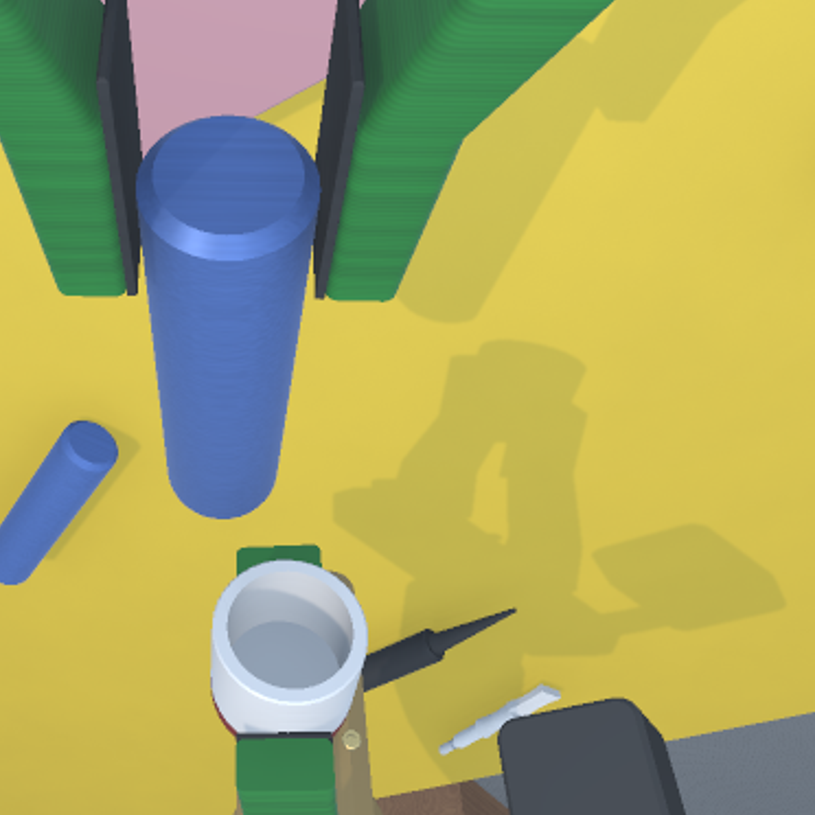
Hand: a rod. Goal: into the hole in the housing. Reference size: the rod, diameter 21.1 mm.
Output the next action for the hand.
Tilt the rod's rear end 13° farther from the camera, pivoting on its tip. Shift the rod 1.48 cm right and 2.98 cm closer to the camera. Then slide it straight in.
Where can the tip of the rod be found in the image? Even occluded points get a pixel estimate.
(222, 470)
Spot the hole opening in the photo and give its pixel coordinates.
(290, 627)
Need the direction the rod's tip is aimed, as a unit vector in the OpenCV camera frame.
[0.01, 0.48, 0.87]
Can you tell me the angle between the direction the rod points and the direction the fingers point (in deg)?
0°
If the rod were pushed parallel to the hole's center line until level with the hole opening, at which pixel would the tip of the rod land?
(222, 478)
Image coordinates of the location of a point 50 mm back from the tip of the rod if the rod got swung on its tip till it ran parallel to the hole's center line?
(228, 281)
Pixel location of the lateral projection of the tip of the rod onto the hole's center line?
(291, 620)
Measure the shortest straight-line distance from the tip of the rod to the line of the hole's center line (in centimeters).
3.33 cm
